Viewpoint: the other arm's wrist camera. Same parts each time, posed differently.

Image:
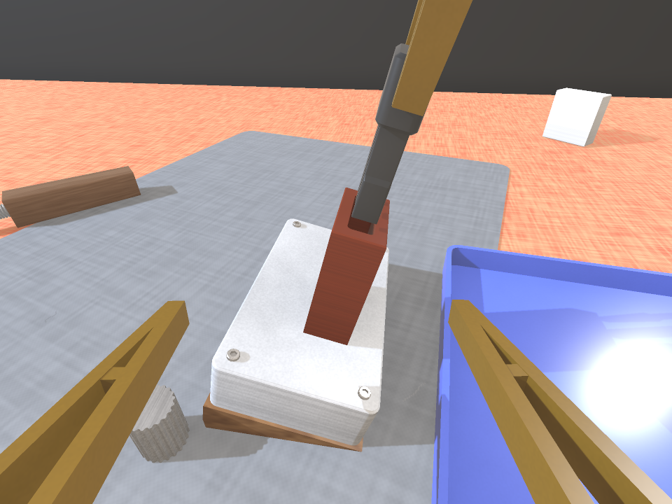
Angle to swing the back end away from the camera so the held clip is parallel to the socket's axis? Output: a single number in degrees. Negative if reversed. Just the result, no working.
0
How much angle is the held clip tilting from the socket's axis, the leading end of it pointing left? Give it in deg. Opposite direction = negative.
0
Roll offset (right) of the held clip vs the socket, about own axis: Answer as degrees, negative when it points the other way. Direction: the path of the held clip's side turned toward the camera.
0
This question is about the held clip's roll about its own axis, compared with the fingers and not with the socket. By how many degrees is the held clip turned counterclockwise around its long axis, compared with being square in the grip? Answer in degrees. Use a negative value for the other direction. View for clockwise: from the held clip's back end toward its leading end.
0
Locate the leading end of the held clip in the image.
[366, 205]
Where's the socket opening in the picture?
[364, 213]
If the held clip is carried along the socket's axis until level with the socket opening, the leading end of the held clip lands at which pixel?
[364, 213]

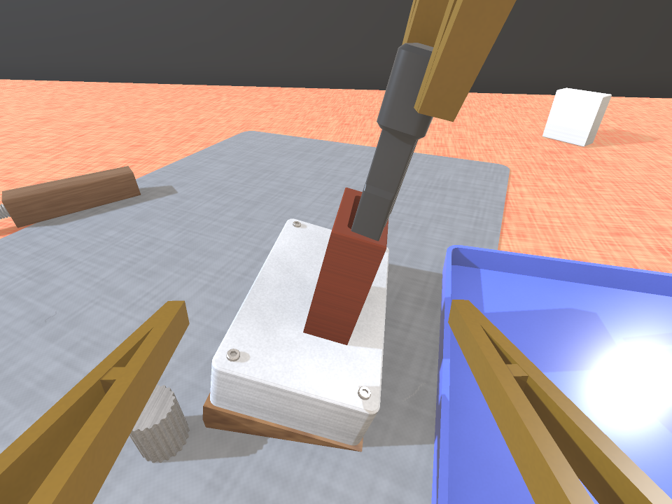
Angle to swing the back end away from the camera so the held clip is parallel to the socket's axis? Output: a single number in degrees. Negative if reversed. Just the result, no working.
-2
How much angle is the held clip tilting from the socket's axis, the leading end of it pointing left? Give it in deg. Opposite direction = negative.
-1
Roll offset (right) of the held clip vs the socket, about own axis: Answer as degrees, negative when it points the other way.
-9
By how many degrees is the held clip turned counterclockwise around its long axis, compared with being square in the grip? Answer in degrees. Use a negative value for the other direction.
-18
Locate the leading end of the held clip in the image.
[372, 220]
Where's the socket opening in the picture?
[364, 213]
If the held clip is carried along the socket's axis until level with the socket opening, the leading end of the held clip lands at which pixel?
[367, 235]

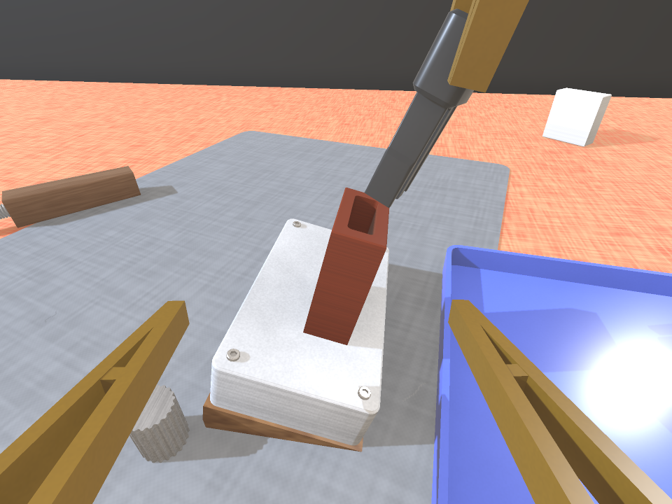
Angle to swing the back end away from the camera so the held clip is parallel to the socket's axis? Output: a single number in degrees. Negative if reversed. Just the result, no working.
-3
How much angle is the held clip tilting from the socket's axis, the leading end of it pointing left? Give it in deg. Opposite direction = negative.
9
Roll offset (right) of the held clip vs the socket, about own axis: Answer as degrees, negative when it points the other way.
-18
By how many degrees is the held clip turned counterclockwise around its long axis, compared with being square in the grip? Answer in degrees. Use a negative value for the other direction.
-18
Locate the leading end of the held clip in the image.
[387, 191]
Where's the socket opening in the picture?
[364, 213]
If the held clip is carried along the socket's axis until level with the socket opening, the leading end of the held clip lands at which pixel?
[374, 226]

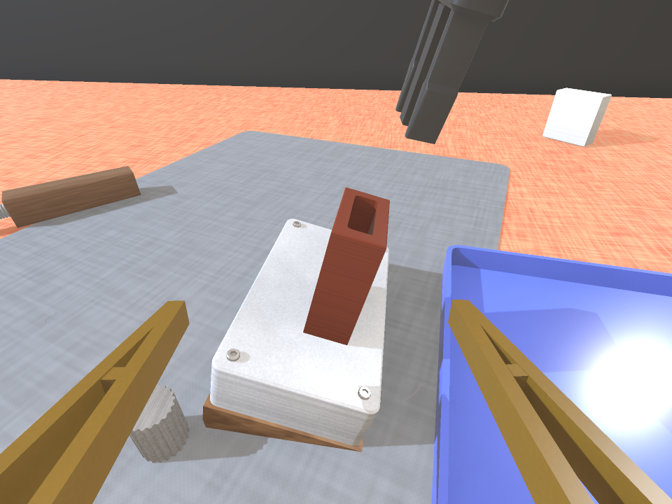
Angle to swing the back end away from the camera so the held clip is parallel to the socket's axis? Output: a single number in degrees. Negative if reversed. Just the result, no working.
5
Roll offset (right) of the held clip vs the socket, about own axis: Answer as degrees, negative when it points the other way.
11
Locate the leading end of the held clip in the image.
[413, 125]
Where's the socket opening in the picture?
[364, 213]
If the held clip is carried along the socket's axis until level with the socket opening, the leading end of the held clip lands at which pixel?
[379, 217]

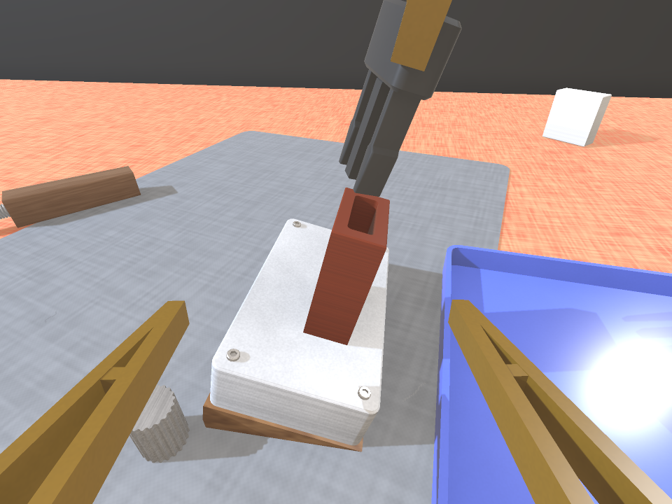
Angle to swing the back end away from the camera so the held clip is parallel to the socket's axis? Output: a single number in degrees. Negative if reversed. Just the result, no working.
-1
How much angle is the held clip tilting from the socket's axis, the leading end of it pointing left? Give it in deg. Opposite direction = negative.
3
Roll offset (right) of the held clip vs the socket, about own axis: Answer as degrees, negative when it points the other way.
22
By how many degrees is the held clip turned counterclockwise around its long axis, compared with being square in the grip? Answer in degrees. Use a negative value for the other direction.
22
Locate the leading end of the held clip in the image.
[358, 177]
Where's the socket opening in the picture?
[364, 213]
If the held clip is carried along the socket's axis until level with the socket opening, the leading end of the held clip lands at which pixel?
[348, 211]

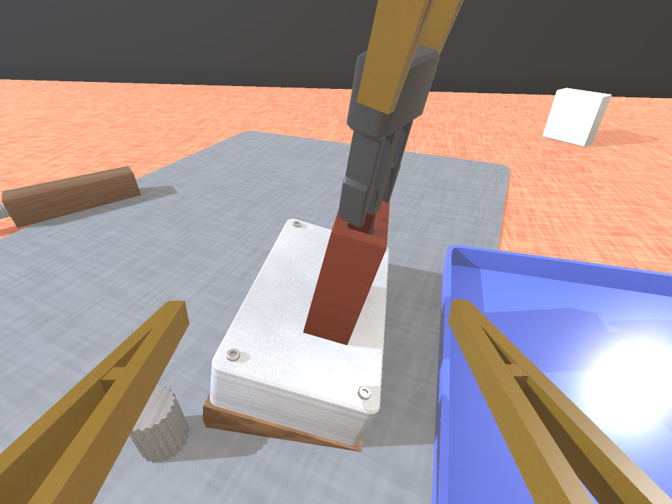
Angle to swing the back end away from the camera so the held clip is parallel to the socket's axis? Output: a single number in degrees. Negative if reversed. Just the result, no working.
6
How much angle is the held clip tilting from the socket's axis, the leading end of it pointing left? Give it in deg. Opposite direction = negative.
-4
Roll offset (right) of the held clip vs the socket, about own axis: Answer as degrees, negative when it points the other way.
-23
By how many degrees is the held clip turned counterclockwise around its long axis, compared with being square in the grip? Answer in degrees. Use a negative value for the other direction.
-9
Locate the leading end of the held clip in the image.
[364, 208]
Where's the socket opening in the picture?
[364, 213]
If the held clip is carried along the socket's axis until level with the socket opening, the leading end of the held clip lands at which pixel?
[361, 217]

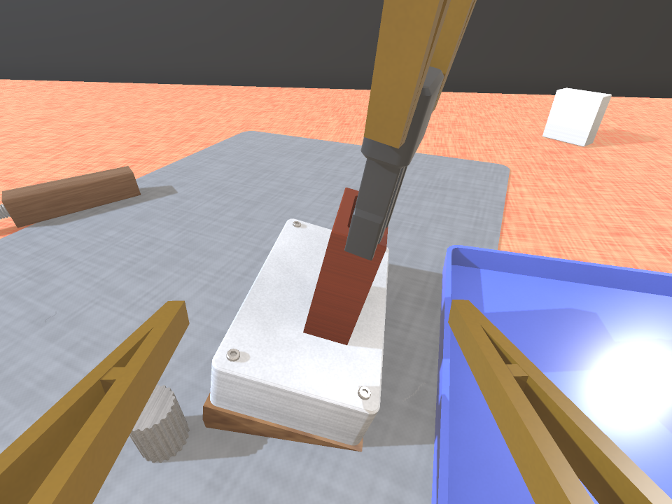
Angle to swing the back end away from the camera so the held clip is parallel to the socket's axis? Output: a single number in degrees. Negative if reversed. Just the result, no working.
3
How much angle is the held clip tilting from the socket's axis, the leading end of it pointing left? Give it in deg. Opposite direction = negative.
-3
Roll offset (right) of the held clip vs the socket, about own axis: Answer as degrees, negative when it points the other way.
-11
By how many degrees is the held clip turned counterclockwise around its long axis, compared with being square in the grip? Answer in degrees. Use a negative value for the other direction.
4
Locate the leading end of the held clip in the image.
[367, 236]
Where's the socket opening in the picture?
[364, 213]
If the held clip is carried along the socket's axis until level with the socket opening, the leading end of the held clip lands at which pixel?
[366, 239]

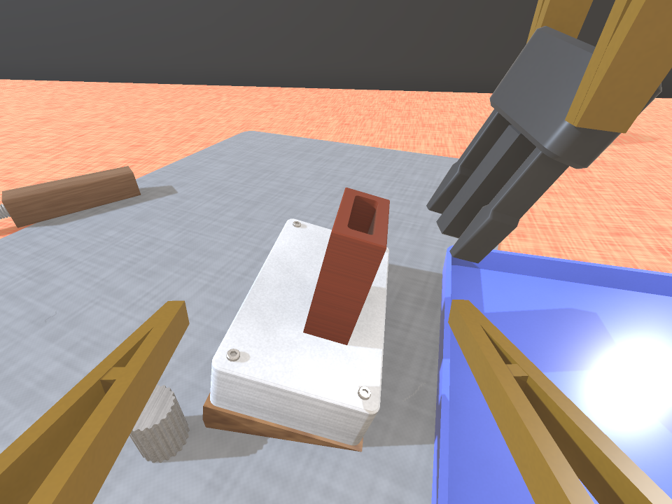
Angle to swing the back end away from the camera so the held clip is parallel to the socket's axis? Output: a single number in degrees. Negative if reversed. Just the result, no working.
0
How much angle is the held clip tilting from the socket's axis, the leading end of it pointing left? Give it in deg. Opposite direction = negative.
10
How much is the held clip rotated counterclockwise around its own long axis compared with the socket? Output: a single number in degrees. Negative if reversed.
18
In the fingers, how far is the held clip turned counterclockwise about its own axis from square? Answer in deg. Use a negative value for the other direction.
19
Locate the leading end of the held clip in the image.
[450, 232]
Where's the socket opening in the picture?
[364, 213]
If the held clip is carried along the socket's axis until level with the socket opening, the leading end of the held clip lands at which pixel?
[429, 273]
